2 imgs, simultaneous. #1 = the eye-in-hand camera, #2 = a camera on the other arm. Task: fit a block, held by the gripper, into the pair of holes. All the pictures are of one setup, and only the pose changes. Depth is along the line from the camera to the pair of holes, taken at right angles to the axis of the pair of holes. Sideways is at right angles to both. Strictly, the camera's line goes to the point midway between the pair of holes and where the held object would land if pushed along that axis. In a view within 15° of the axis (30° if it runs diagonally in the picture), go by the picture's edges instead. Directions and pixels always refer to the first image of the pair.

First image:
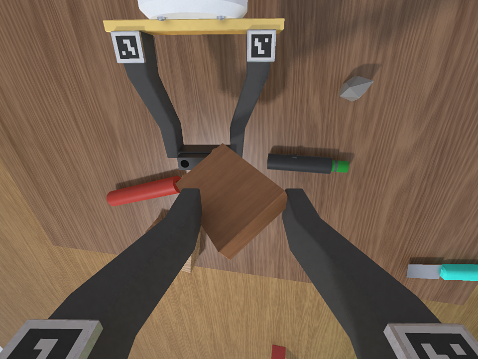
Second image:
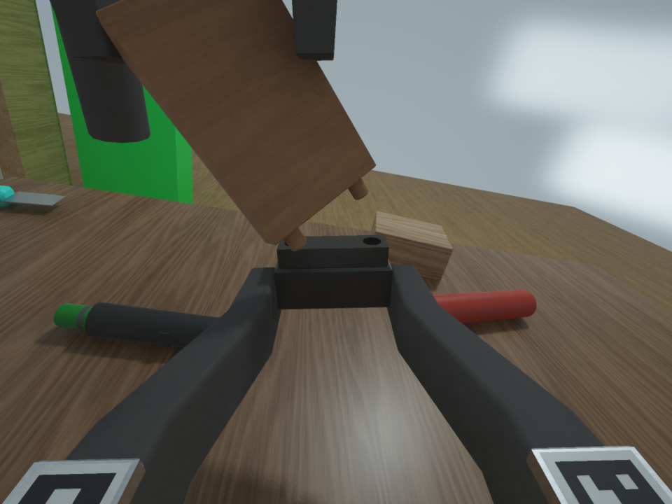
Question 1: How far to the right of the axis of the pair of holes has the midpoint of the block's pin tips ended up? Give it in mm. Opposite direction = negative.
-1.8
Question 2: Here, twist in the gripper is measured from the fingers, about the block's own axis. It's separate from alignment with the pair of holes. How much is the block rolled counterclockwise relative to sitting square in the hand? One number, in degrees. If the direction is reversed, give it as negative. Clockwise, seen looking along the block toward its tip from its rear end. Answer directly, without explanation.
29
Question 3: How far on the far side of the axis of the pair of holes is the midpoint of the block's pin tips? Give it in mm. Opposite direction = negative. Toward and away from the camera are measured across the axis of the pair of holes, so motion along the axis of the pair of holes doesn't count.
-3.8
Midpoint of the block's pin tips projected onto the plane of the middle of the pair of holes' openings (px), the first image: (202, 158)

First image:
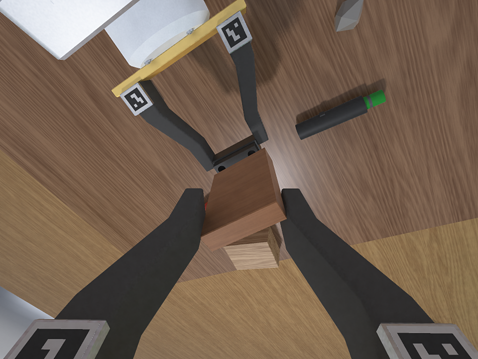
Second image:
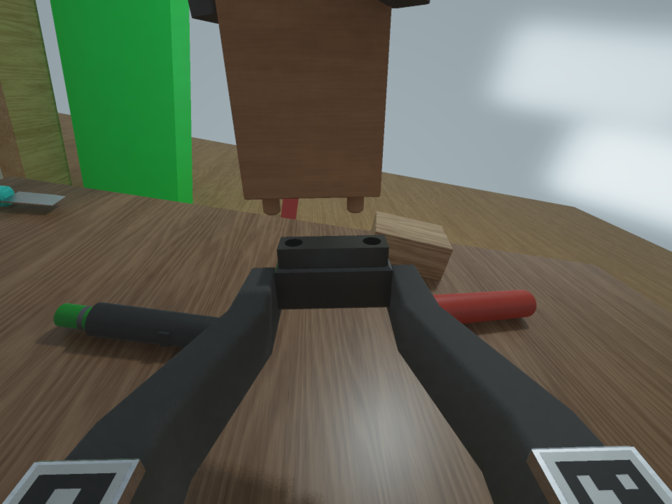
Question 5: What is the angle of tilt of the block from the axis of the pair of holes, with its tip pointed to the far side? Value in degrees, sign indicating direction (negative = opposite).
0
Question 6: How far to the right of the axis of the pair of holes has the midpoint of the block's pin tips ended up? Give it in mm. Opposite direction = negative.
4.7
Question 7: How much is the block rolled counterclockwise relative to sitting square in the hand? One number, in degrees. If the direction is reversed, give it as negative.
31
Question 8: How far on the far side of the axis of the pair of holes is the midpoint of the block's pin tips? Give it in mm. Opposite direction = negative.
-3.7
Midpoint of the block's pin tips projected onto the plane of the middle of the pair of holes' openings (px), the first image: (242, 157)
